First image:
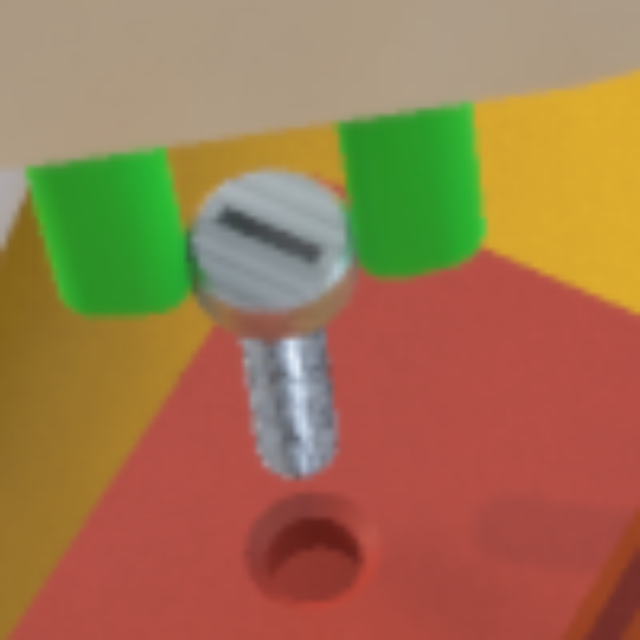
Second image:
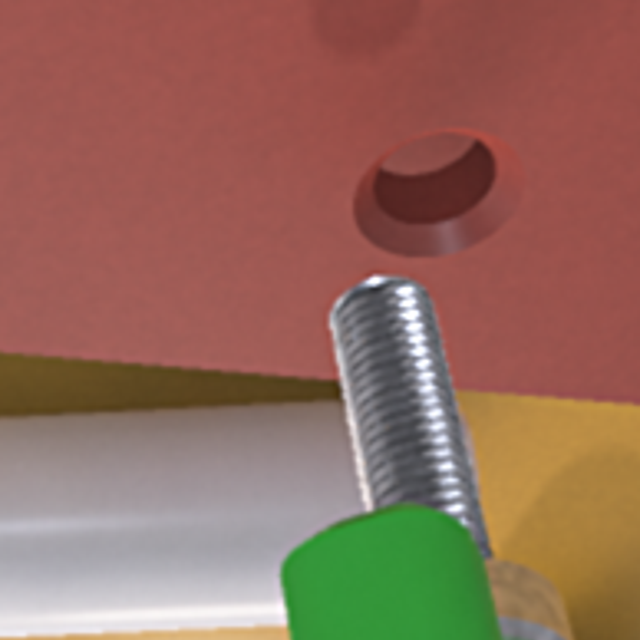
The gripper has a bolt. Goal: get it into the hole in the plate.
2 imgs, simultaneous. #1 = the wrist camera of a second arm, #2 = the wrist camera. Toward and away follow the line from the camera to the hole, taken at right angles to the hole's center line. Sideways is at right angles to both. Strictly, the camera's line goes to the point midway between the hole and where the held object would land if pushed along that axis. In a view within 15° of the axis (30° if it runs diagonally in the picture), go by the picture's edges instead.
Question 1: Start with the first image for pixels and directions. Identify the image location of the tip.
(297, 445)
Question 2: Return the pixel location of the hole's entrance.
(312, 550)
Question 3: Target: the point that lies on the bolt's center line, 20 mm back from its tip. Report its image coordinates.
(273, 263)
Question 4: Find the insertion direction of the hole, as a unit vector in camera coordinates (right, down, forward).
[0.03, 0.49, 0.87]
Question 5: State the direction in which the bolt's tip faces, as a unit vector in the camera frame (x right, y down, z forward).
[0.03, 0.49, 0.87]
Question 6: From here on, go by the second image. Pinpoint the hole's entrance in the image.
(438, 195)
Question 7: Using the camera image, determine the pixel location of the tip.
(380, 309)
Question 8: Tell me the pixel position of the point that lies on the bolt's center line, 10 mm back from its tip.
(413, 463)
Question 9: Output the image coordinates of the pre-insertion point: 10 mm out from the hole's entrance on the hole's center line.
(474, 338)
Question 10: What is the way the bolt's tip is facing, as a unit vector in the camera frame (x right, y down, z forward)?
[0.01, -0.79, 0.61]
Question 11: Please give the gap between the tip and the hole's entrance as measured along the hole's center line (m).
0.0060 m
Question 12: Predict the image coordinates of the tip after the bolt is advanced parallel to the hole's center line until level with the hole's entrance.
(362, 225)
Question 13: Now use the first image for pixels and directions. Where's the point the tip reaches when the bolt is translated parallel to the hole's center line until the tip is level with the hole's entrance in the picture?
(304, 495)
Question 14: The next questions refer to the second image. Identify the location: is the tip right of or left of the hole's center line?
Left
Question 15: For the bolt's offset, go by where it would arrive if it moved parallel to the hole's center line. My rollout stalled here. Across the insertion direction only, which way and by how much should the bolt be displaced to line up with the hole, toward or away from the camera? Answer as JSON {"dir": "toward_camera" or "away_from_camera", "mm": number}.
{"dir": "toward_camera", "mm": 0.6}
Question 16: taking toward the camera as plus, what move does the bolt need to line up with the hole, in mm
+0.6 mm
